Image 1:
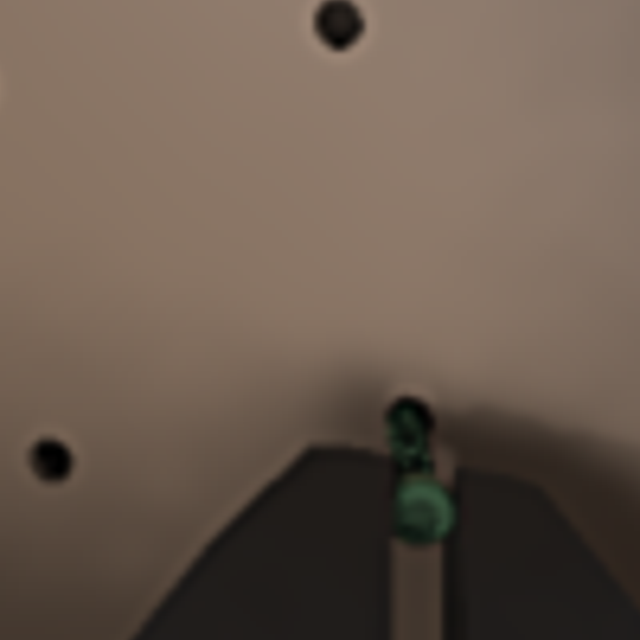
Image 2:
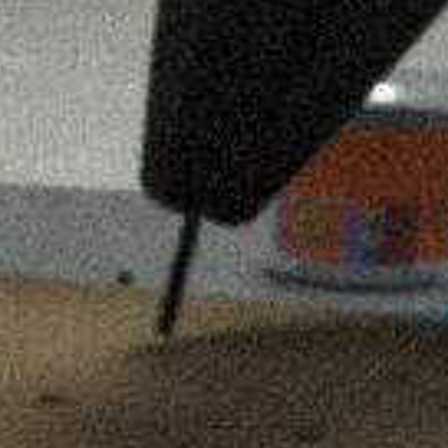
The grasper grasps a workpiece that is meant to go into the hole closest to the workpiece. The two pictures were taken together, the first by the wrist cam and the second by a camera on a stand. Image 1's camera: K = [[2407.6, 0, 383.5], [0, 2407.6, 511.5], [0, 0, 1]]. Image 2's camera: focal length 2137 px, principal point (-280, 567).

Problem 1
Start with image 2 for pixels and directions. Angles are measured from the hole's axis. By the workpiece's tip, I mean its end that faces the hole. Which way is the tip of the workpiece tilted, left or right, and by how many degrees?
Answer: Left, 11 degrees
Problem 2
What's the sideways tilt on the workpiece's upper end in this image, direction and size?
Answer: Right, 11°
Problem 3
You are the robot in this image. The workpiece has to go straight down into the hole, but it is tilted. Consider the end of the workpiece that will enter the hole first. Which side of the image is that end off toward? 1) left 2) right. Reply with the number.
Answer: 1
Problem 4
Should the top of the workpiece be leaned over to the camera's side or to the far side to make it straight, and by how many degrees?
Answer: To the camera's side, 13 degrees.
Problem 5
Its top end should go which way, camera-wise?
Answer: Toward the camera.
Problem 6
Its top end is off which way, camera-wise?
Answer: Away from the camera.
